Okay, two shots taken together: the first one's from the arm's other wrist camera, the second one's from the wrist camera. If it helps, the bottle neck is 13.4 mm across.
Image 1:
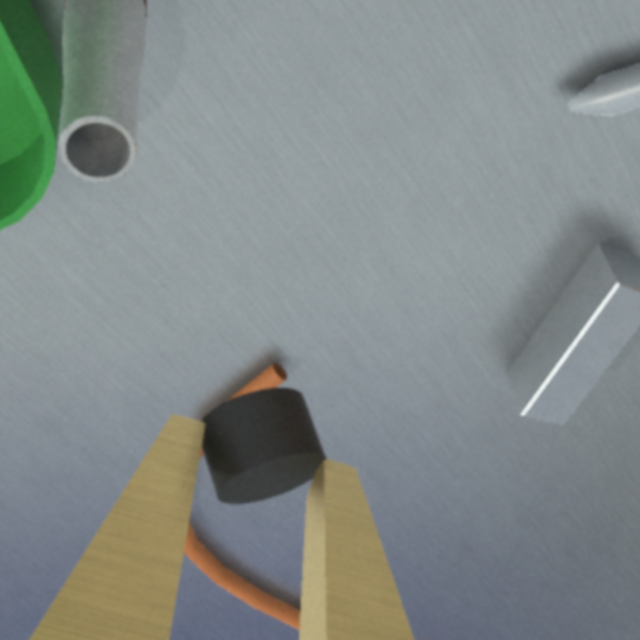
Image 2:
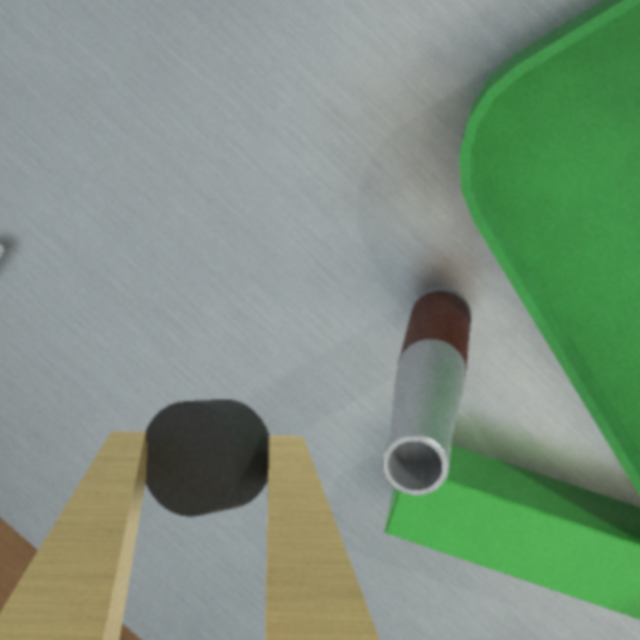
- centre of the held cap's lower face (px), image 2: (226, 453)
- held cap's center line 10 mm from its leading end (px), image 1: (269, 469)
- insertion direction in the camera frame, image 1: [-0.12, -0.64, 0.75]
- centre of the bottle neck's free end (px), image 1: (98, 150)
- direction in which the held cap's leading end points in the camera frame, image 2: [0.48, 0.03, 0.88]
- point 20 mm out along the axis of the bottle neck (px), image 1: (94, 216)
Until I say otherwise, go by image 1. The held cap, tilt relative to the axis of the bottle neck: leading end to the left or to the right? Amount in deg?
14° left
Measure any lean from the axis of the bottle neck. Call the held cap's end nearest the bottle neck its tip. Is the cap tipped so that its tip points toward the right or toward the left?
Its tip points toward the left.
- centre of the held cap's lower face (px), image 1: (250, 413)
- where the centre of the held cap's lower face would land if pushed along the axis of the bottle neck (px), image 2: (272, 369)
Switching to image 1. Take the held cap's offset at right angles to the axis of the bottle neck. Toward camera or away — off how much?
25.2 mm away from the camera.
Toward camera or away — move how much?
25.2 mm toward the camera.
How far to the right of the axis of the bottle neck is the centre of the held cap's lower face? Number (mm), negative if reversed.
23.9
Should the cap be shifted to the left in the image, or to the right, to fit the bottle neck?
It should be shifted to the left.
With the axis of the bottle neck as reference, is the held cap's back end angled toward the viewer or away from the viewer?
away
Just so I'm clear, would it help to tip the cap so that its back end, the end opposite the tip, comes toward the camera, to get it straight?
Yes
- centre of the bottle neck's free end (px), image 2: (415, 465)
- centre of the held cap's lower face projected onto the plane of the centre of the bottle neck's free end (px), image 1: (235, 264)
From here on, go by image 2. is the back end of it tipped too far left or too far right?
left
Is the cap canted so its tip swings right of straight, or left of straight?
Right
